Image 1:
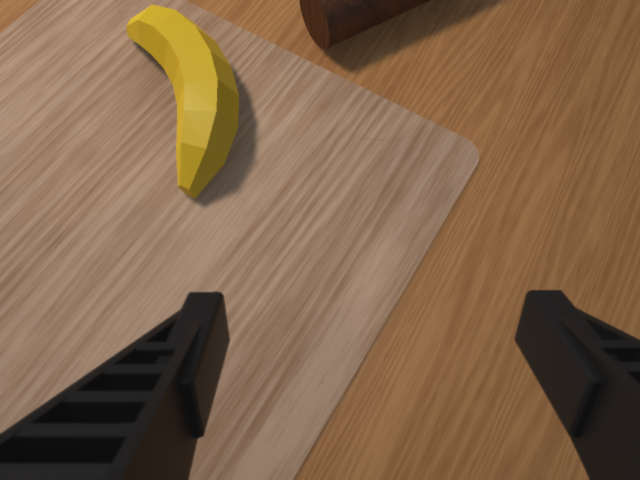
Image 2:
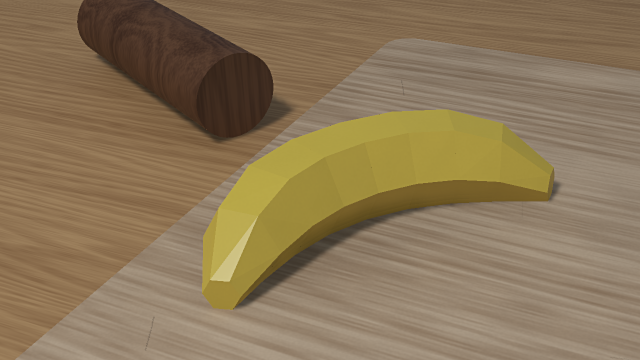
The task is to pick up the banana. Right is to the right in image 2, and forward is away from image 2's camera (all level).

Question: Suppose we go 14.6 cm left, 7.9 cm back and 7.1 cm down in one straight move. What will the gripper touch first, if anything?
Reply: Nothing
